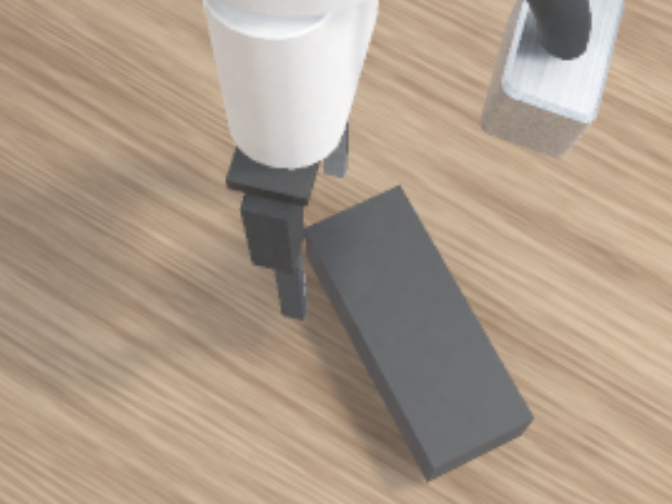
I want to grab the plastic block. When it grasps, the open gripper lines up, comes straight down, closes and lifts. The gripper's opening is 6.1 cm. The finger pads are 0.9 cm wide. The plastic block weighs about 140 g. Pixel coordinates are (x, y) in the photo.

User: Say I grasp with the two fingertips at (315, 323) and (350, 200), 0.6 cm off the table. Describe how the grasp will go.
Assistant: It slips out as the fingers close.
